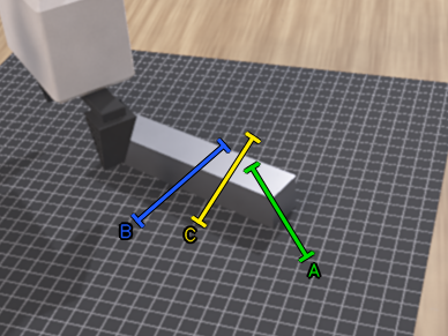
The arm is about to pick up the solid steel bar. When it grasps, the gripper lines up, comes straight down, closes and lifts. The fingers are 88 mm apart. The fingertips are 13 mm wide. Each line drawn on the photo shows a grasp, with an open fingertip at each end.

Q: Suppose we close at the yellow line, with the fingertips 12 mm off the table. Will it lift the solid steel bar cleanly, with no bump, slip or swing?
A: No.
